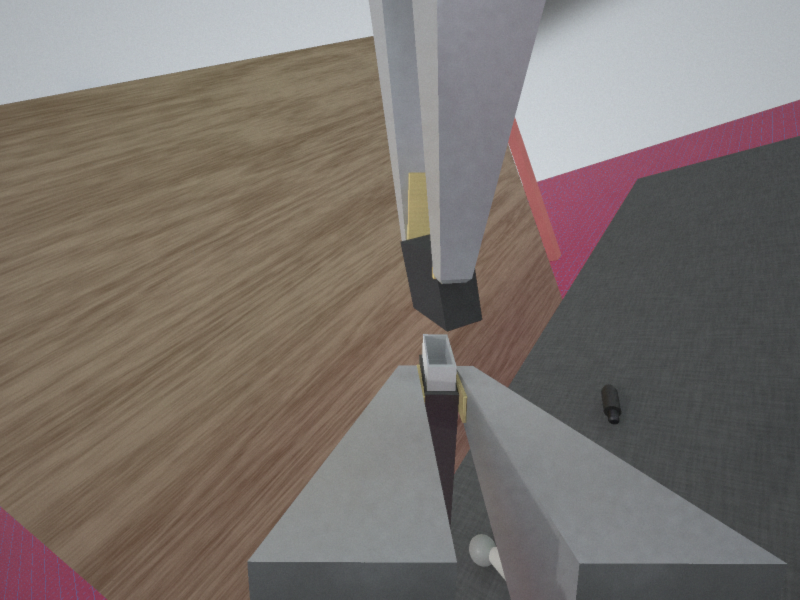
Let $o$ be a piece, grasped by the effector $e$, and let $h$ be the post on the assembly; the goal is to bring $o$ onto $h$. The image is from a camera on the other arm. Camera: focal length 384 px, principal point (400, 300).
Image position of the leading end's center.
(444, 314)
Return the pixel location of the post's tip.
(438, 349)
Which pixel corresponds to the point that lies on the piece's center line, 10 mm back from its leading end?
(440, 286)
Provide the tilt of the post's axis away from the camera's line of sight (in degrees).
64
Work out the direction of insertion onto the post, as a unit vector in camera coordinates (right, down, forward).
[-0.01, 0.95, 0.32]
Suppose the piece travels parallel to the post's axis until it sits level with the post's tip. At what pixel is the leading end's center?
(443, 348)
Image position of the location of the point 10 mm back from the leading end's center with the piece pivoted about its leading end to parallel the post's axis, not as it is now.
(446, 285)
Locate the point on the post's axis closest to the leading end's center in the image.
(439, 314)
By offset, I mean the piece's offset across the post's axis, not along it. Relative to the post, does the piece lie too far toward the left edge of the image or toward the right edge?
It lies too far toward the right edge.
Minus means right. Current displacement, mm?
-1.7 mm
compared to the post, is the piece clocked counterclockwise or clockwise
counterclockwise
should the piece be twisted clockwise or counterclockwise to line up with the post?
clockwise
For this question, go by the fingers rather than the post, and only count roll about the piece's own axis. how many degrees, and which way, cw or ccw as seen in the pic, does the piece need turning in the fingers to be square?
7° cw
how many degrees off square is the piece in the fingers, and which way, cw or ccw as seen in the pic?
7° ccw
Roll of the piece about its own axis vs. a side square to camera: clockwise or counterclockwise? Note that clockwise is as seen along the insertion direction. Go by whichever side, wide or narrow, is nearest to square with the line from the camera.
counterclockwise
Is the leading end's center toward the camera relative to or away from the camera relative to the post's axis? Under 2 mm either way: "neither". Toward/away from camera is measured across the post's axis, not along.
neither
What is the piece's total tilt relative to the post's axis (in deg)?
12
